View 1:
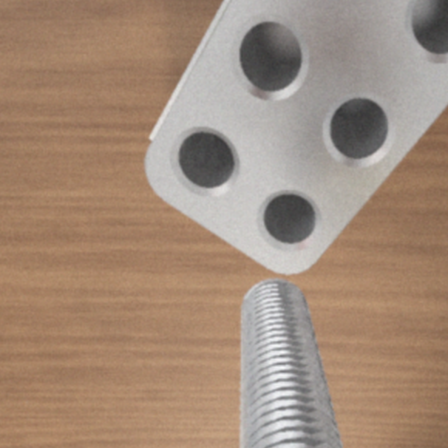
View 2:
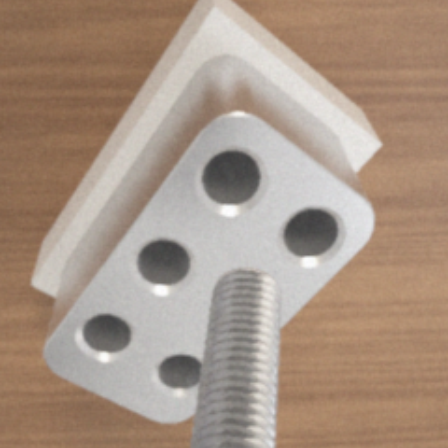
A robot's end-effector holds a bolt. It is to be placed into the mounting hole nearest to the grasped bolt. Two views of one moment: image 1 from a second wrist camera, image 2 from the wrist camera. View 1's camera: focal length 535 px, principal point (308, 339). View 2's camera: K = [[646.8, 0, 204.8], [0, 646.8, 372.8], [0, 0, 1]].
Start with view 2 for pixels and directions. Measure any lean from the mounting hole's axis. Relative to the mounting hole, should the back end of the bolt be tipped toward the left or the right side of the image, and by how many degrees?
Toward the right side, 9 degrees
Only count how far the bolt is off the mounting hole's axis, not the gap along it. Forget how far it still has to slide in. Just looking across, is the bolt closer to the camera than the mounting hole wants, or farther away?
farther away
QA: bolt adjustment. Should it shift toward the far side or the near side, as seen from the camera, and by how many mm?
Near side, 1.1 mm
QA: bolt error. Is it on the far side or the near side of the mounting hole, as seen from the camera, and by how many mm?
Far side, 1.1 mm
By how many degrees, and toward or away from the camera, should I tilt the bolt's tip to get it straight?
6 degrees, away from the camera.
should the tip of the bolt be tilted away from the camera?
yes
